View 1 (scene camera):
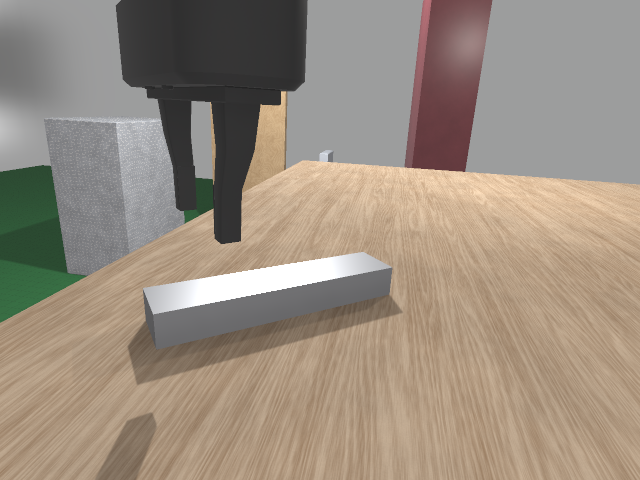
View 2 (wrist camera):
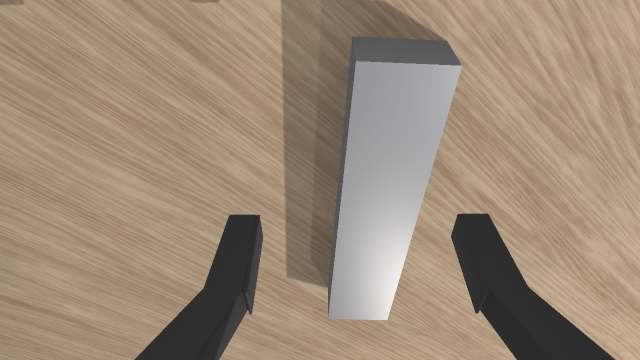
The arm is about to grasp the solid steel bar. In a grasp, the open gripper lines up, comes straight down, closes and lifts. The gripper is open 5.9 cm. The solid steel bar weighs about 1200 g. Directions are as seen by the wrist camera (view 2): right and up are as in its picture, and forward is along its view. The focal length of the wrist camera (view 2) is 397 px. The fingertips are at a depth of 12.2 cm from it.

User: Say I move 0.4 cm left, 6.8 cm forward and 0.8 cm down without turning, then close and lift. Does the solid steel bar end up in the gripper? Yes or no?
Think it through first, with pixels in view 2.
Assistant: Open fingertips: (273, 225) and (396, 225)
Their height above the table: 2.6 cm
Way in: clear.
Between the pads: nothing. They close 0.4 cm short of it.
Answer: No

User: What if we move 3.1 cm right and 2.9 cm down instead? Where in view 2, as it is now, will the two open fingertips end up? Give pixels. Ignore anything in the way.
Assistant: (361, 319) and (554, 318)

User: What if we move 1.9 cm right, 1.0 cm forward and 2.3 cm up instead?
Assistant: (323, 153) and (501, 152)

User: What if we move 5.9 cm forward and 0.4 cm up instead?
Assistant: (280, 202) and (410, 201)

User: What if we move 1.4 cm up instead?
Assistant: (261, 181) and (453, 180)
